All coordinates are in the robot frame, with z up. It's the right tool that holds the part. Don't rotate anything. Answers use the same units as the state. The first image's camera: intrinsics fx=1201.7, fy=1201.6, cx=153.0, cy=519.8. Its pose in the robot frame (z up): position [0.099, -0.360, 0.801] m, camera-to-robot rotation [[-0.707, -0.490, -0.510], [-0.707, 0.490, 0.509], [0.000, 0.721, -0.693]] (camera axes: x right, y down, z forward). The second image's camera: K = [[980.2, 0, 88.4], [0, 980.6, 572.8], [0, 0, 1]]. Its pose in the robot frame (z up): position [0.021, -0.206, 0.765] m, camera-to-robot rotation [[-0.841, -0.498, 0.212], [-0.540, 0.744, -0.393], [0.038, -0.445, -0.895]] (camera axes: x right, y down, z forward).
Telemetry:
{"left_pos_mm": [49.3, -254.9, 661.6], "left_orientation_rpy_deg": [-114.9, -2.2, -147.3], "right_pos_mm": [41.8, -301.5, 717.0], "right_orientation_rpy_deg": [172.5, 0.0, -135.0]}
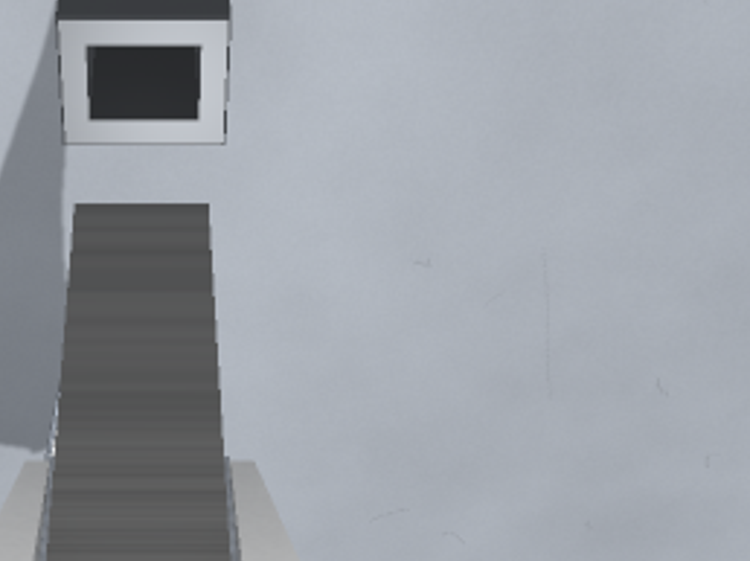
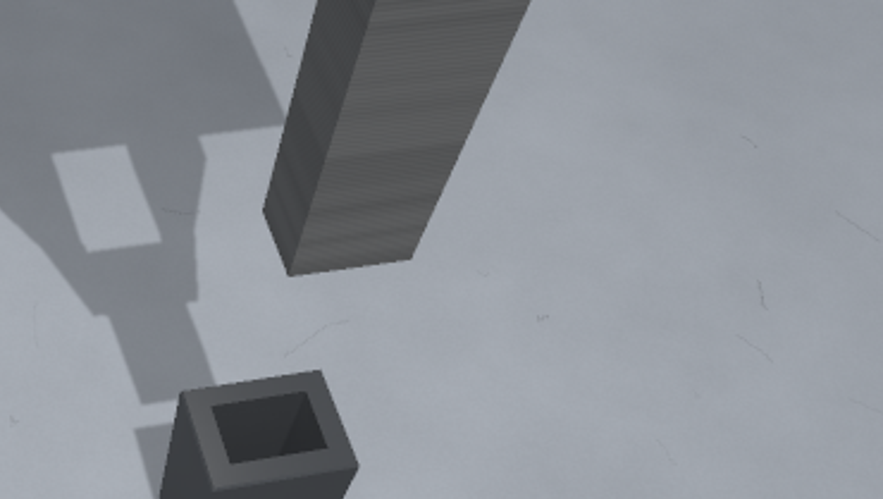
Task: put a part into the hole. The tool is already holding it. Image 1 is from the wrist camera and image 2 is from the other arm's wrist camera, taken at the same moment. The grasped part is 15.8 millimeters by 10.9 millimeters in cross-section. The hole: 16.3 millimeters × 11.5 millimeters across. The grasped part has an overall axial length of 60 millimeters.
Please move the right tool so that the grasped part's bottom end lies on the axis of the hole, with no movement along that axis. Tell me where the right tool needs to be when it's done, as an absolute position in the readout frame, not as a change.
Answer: [41.8, -301.5, 717.0]
